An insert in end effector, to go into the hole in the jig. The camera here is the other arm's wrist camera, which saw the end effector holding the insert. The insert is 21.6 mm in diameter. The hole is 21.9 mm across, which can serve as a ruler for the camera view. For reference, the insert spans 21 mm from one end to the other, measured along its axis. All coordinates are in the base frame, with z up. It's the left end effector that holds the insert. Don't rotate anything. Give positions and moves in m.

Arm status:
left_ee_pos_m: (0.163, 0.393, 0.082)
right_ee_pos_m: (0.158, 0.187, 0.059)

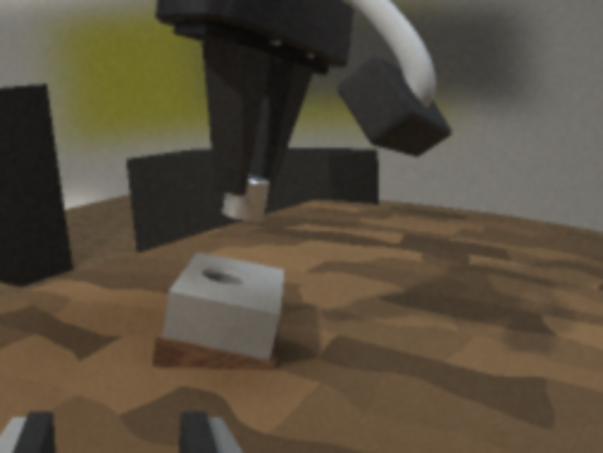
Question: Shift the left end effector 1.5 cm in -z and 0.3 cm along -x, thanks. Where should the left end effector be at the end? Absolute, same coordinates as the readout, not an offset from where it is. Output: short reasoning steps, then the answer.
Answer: Now at (0.163, 0.393, 0.082)
Move by (-0.003, 0.000, -0.015)
x: 0.163 - 0.003 = 0.160
y: 0.393 + 0.000 = 0.393
z: 0.082 - 0.015 = 0.067
Answer: (0.160, 0.393, 0.067)
